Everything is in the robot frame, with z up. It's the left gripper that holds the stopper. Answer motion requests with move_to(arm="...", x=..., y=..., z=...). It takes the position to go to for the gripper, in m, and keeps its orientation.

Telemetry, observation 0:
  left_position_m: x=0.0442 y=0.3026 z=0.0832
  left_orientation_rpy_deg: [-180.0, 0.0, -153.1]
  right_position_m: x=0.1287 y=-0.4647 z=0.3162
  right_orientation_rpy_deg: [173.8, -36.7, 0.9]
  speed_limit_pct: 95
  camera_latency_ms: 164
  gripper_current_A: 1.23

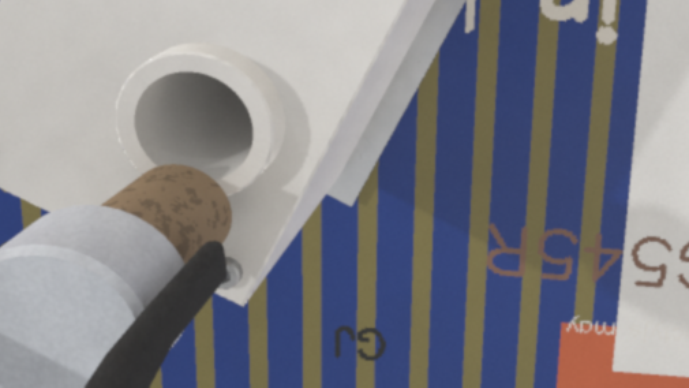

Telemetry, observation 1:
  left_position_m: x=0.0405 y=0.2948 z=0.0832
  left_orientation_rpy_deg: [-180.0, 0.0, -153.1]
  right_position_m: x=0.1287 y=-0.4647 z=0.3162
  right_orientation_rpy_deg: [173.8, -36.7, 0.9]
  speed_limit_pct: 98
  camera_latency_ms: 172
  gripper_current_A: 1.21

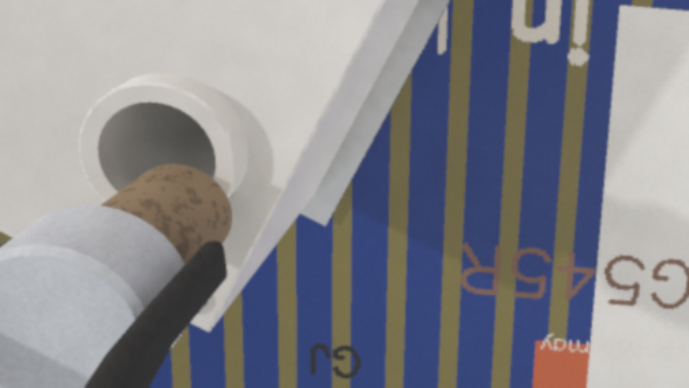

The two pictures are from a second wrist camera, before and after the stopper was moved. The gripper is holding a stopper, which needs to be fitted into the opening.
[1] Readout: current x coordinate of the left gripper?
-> 0.0405 m
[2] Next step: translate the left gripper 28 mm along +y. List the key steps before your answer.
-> Now at x=0.0405 y=0.2948 z=0.0832
Move by x=0.0000 y=0.0280 z=0.0000
x: 0.0405 + 0.0000 = 0.0405
y: 0.2948 + 0.0280 = 0.3228
z: 0.0832 + 0.0000 = 0.0832
So: move_to(arm="left", x=0.0405, y=0.3228, z=0.0832)
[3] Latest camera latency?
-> 172 ms
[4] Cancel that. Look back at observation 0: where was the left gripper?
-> x=0.0442 y=0.3026 z=0.0832
